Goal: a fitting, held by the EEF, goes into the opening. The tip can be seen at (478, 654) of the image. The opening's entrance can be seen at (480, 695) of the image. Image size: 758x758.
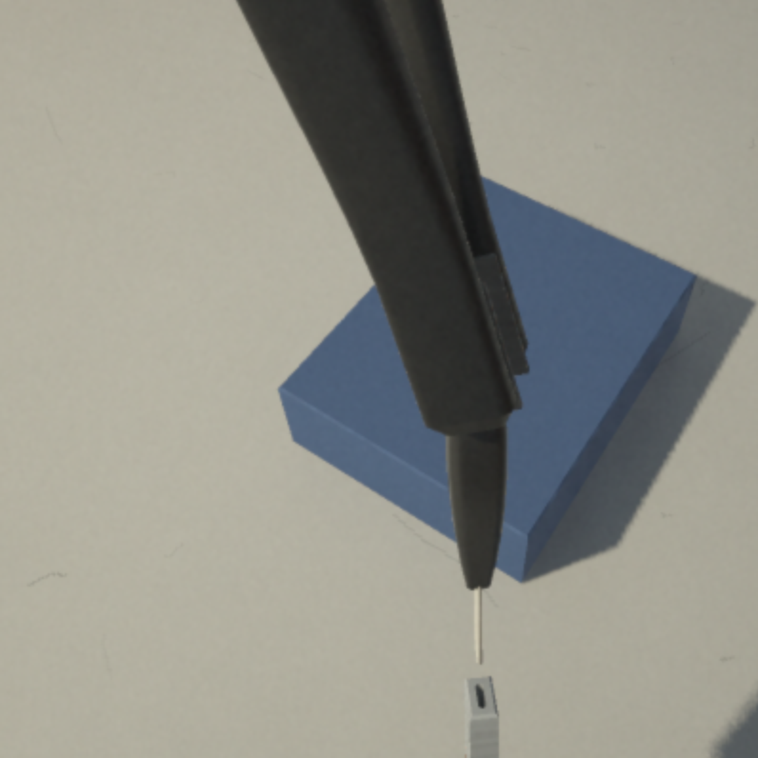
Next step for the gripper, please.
It's lined up and straight, so slide it straight in.

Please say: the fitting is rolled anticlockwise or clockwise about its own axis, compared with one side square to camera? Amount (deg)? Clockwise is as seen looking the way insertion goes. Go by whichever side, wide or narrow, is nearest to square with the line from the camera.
7° anticlockwise

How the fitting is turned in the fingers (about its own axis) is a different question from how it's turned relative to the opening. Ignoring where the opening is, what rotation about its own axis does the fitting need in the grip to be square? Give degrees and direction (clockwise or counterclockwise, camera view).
16° clockwise

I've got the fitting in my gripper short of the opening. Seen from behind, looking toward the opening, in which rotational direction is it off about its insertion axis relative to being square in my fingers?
Counter-clockwise
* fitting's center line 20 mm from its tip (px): (477, 528)
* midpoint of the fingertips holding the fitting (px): (484, 396)
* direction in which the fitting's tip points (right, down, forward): [0.01, 0.91, 0.41]
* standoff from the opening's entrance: 7.2 mm
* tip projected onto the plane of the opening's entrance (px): (479, 695)
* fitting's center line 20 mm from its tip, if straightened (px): (476, 528)
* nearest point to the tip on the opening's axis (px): (480, 654)
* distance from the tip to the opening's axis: 0.2 mm
